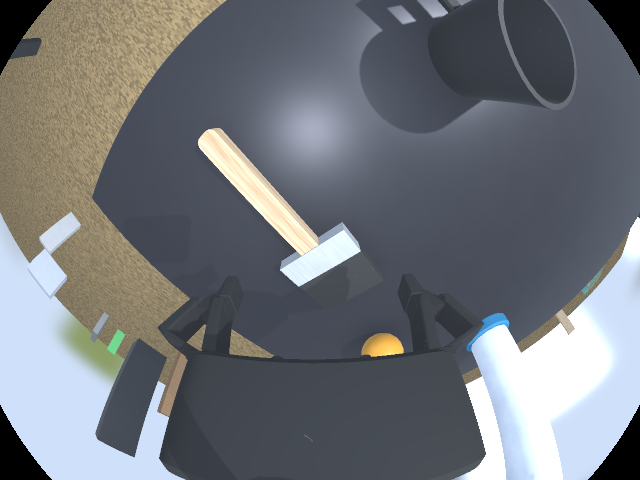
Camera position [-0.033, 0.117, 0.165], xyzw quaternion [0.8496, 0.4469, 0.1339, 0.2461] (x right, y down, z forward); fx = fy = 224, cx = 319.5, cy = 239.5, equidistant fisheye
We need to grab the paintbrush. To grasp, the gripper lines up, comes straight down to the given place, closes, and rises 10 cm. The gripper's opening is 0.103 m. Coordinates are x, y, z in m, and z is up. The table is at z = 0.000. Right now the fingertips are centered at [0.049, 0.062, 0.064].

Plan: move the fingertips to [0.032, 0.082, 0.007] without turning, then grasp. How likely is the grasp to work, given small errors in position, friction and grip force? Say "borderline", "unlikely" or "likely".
unlikely

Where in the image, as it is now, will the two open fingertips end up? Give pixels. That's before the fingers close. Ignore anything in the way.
[264, 211] and [393, 210]

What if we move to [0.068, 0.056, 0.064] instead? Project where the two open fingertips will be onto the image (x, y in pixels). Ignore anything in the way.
[256, 306] and [402, 303]

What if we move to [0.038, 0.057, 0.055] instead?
[228, 268] and [383, 267]

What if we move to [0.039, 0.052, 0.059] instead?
[224, 277] and [379, 276]

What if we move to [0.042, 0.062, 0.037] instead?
[244, 253] and [385, 252]

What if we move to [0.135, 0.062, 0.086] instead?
[317, 367] and [436, 355]

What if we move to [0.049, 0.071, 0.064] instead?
[250, 280] and [412, 277]

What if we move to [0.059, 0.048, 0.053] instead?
[242, 291] and [383, 290]
